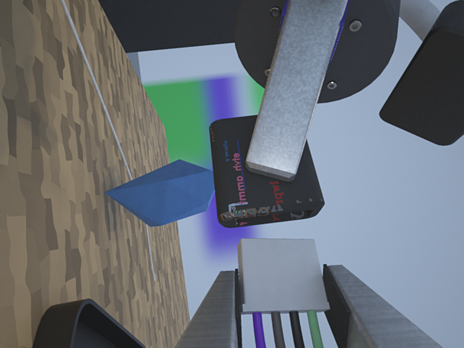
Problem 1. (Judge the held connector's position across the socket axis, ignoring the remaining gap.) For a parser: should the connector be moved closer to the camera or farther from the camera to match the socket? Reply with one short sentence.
It should be moved closer to the camera.
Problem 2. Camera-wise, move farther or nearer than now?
Nearer
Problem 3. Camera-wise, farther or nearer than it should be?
Farther
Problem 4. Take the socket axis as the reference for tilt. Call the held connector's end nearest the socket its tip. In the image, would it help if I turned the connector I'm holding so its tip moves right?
No
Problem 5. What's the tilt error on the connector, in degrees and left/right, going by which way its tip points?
3° right
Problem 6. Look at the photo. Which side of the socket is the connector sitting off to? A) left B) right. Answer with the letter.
A
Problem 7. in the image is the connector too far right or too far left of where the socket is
too far left
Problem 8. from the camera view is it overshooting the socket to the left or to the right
to the left
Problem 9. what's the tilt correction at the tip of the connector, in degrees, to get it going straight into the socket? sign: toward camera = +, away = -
+7°
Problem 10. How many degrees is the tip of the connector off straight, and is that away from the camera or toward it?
7°, away from the camera
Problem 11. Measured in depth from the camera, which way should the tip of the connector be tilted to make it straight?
Toward the camera
